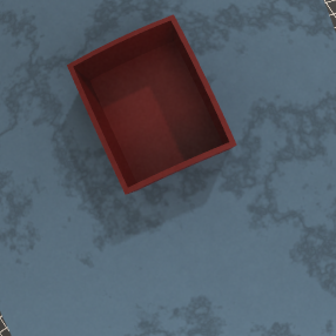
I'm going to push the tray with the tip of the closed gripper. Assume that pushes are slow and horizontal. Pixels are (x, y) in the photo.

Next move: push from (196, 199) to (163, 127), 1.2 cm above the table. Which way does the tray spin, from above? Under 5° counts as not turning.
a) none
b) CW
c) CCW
a
